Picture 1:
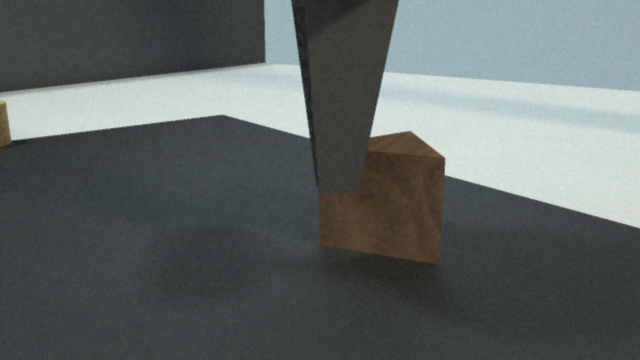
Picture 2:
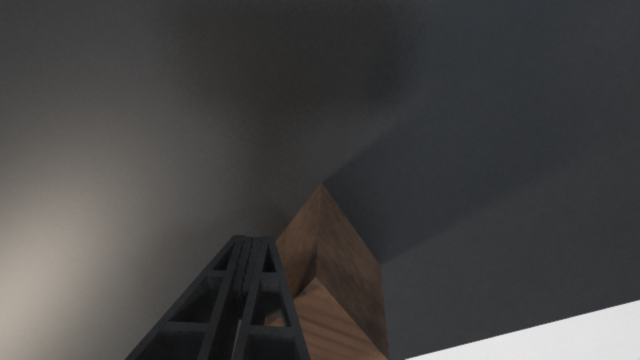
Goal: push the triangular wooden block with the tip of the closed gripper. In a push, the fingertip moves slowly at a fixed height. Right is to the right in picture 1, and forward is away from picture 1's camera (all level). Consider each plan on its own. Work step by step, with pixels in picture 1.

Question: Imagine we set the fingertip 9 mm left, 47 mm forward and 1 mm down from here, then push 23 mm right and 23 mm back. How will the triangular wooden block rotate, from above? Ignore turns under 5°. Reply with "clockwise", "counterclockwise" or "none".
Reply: Center of mass: [389, 193]
Path: [310, 156] to [374, 172]
The line of the push goes through the center of mass.
That leaves almost no lever to turn it.
Answer: none

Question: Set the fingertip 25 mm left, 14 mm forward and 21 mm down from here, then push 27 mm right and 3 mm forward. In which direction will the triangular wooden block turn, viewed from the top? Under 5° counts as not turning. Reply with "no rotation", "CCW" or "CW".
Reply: Center of mass: [389, 193]
Path: [265, 233] to [341, 230]
The line of the push goes through the center of mass.
That leaves almost no lever to turn it.
Answer: no rotation
